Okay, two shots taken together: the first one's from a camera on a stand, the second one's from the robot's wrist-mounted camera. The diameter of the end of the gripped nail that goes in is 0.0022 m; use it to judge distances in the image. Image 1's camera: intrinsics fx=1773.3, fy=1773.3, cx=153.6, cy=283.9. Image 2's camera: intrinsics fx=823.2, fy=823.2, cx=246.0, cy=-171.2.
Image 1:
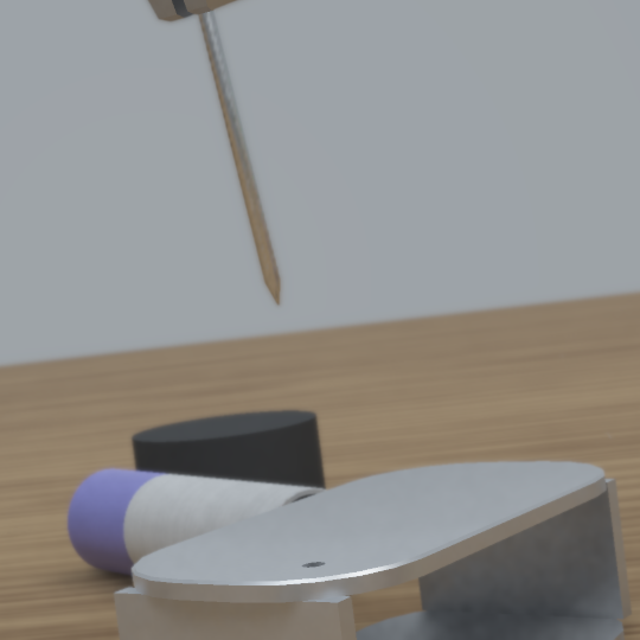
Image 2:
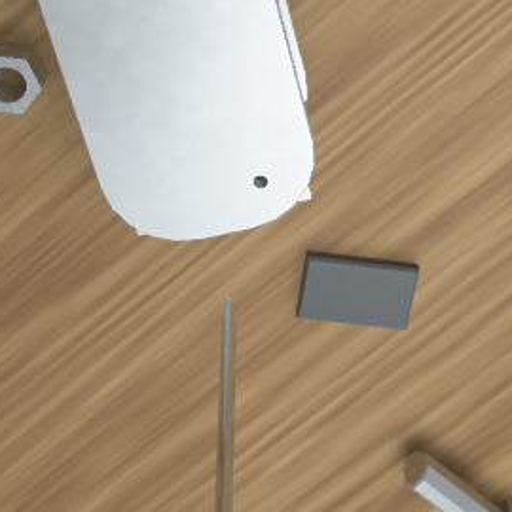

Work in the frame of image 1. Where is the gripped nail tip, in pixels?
[278, 305]
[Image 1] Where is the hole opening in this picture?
[313, 564]
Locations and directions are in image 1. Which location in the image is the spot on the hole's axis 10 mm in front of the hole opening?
[303, 485]
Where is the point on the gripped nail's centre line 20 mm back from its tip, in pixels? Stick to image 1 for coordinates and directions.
[240, 153]
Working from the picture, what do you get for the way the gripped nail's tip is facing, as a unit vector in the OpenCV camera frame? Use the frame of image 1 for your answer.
[0.25, 0.96, 0.11]
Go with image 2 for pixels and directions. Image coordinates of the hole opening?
[260, 181]
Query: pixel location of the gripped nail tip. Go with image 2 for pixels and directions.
[229, 295]
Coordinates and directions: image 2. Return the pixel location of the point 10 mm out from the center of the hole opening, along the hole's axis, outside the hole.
[261, 218]
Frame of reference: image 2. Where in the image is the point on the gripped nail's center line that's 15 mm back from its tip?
[226, 396]
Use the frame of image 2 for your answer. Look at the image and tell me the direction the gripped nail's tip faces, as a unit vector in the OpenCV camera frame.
[0.01, -0.37, 0.93]
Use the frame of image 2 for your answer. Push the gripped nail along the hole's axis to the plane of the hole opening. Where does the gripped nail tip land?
[233, 163]
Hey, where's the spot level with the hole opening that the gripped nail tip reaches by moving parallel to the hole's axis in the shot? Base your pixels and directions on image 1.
[310, 554]
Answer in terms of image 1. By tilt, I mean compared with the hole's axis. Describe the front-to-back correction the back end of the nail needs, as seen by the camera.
Leaning away from the camera
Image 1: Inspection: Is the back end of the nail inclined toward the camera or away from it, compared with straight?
The back end is inclined 5° toward the camera.
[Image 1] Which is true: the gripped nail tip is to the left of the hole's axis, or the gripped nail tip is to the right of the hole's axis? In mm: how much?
0.3 mm left
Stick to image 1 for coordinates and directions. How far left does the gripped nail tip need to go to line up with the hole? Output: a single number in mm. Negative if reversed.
-0.3
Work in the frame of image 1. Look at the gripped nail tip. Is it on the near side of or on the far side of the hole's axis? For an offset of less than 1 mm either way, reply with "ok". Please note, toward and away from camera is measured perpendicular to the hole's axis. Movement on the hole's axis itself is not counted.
far side
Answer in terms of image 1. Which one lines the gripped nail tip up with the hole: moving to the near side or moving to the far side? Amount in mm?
6.6 mm to the near side
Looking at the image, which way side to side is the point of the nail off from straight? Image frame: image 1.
Right
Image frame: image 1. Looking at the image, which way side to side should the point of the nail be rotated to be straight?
Left
